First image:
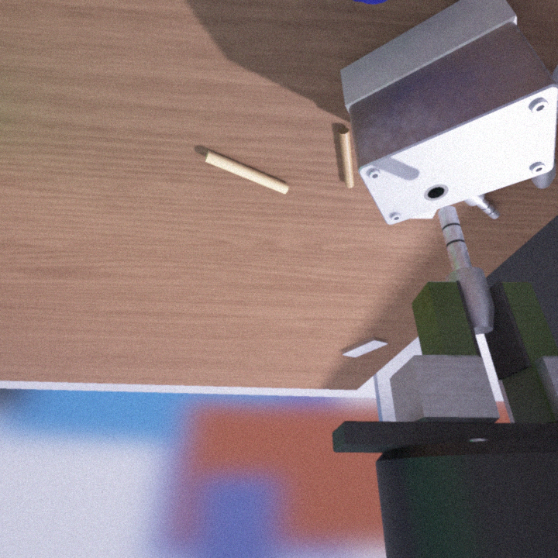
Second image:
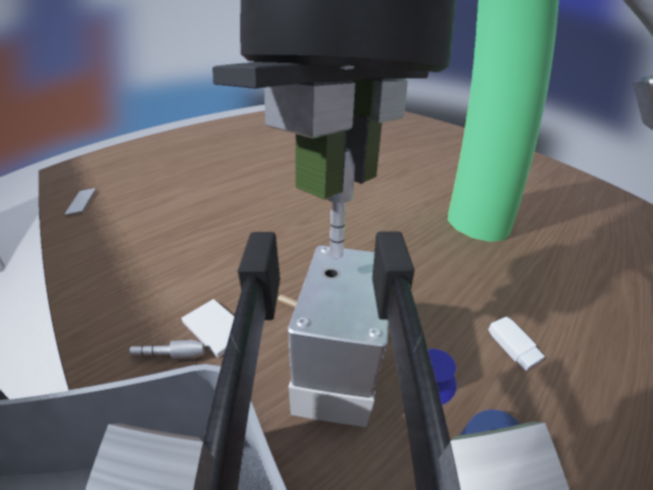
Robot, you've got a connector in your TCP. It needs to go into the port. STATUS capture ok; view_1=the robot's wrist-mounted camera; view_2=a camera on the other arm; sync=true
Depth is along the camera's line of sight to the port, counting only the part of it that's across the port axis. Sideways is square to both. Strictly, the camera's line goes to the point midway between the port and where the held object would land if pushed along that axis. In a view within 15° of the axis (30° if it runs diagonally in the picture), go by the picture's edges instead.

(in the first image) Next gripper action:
Shift the connector 1.7 mm left and 2.2 mm away from the camera. Then slide it straight in.
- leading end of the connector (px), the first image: (446, 209)
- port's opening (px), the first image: (436, 192)
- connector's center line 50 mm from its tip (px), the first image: (478, 329)
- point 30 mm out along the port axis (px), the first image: (453, 251)
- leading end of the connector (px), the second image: (336, 256)
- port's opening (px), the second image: (331, 273)
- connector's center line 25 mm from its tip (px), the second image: (338, 207)
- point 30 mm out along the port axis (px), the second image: (334, 219)
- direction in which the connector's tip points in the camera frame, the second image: [-0.02, 0.85, 0.52]
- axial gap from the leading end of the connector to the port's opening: 11.8 mm
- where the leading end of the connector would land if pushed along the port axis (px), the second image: (335, 276)
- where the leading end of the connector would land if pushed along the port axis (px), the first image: (439, 187)
